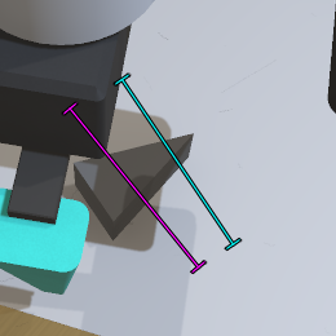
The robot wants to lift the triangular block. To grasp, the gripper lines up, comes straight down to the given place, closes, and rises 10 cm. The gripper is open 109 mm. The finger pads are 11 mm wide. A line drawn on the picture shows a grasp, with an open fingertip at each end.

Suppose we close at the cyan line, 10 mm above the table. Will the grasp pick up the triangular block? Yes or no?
Yes
